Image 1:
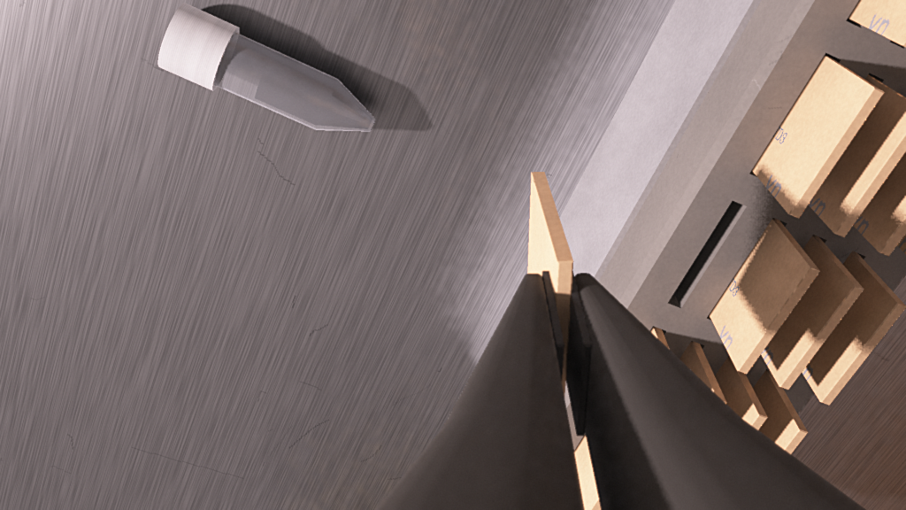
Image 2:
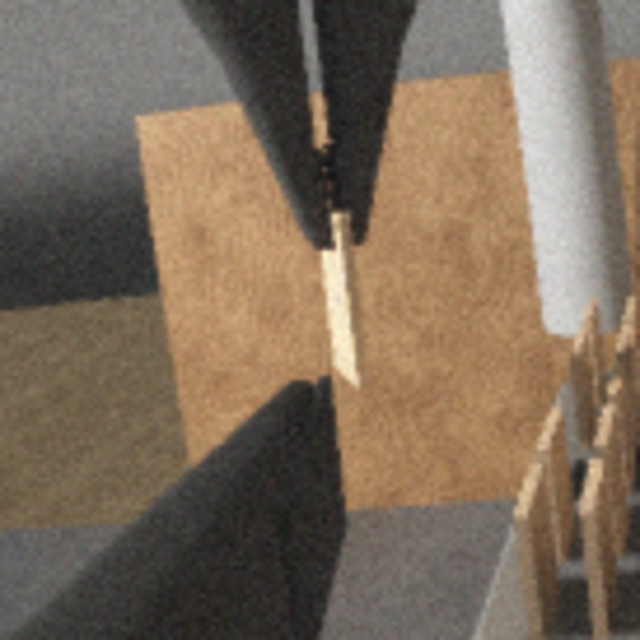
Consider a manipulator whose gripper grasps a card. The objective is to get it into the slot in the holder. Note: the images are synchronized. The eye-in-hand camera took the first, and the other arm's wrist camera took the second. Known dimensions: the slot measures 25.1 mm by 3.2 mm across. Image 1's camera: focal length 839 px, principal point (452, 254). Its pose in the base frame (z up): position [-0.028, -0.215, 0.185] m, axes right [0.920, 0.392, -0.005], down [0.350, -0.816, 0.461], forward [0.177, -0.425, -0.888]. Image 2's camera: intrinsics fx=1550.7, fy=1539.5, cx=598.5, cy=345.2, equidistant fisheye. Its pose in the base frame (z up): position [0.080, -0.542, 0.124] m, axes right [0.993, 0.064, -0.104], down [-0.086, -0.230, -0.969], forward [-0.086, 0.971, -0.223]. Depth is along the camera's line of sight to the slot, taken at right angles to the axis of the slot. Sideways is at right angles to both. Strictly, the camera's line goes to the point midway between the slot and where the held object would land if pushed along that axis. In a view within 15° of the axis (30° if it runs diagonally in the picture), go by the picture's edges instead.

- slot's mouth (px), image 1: (705, 256)
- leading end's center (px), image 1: (535, 238)
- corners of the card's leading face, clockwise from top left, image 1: (531, 171), (544, 171), (538, 300), (526, 301)
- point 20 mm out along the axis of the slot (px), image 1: (735, 307)
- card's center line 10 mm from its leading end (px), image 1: (541, 266)
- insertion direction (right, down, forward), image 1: [0.00, -0.46, 0.89]
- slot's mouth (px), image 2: (577, 479)
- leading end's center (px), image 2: (351, 377)
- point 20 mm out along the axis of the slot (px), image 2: (565, 376)
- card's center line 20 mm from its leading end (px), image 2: (339, 273)
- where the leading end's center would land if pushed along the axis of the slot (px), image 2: (369, 495)
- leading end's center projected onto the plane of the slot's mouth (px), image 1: (525, 184)

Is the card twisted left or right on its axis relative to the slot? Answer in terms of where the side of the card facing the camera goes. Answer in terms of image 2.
right

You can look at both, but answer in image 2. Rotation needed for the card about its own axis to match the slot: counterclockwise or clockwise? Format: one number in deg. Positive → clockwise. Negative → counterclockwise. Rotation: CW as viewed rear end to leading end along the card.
23

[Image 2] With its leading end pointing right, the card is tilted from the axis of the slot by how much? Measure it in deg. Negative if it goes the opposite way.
-1

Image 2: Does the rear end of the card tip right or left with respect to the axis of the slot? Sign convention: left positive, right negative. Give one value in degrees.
-1

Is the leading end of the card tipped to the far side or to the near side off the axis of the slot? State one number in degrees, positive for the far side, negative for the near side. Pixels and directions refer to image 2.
-1

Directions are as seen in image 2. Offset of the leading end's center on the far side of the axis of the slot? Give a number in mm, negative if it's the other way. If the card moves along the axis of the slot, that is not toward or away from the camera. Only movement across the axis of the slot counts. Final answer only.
7.0
